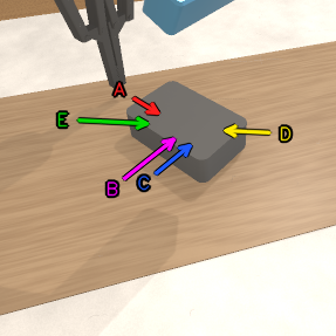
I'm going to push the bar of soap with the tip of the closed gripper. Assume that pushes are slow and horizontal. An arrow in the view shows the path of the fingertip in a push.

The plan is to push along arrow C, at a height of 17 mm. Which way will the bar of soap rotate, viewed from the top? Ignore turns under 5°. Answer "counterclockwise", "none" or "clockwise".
counterclockwise
